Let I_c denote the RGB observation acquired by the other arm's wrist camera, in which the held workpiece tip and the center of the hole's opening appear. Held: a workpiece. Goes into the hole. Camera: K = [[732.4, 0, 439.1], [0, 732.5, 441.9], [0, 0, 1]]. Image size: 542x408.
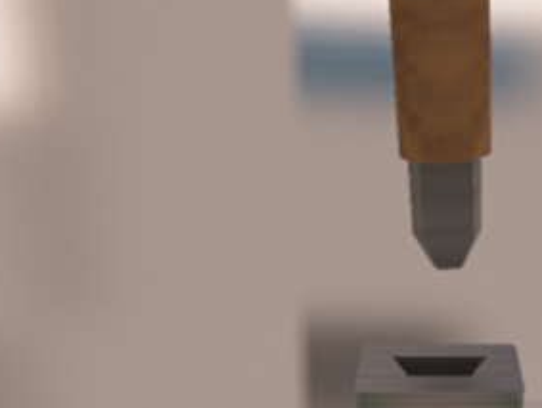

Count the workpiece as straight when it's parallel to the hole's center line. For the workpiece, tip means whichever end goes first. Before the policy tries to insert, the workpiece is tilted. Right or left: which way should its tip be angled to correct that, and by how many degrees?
Left, 2.4 degrees
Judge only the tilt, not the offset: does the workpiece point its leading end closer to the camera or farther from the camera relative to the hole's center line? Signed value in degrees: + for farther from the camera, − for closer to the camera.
1.0
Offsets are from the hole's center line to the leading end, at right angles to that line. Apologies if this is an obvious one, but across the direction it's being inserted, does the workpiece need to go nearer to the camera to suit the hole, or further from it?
nearer
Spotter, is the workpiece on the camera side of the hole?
No
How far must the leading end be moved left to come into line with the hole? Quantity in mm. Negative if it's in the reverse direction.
2
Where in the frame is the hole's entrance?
(439, 366)
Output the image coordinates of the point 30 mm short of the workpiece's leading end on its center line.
(442, 75)
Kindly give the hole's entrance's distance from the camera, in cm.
11.9 cm
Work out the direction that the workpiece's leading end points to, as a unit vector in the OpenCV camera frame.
[0.04, 0.84, 0.54]
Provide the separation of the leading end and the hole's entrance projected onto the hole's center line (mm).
11 mm
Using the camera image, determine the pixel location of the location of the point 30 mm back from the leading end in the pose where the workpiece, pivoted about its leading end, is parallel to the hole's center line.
(450, 74)
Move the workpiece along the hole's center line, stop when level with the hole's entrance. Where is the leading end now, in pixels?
(448, 325)
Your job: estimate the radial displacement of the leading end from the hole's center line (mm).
17 mm
